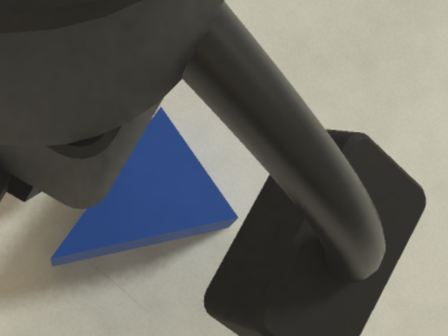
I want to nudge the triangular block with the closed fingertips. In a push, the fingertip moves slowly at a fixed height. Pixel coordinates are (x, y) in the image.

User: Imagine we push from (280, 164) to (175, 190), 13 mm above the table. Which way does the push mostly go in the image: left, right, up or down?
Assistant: left

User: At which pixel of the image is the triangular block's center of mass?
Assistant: (148, 199)

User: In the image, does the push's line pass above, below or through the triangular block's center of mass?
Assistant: Through it

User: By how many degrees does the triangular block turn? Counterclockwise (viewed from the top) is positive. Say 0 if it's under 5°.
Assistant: 0
